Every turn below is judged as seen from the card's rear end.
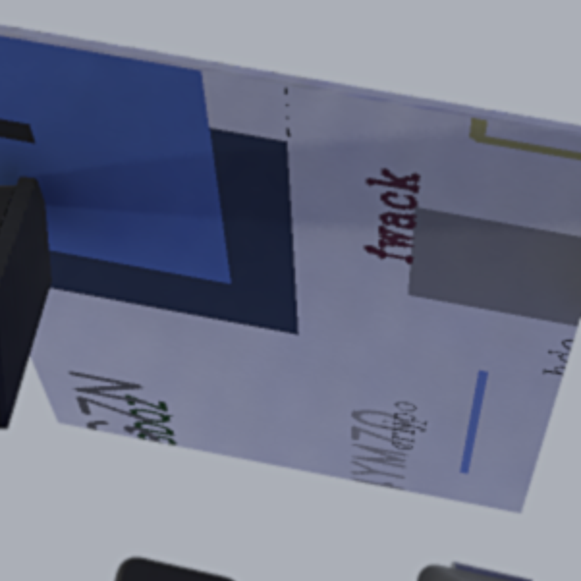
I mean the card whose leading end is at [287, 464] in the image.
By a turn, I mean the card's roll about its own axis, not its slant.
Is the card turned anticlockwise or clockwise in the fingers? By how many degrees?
11 degrees clockwise
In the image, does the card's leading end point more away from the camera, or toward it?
away
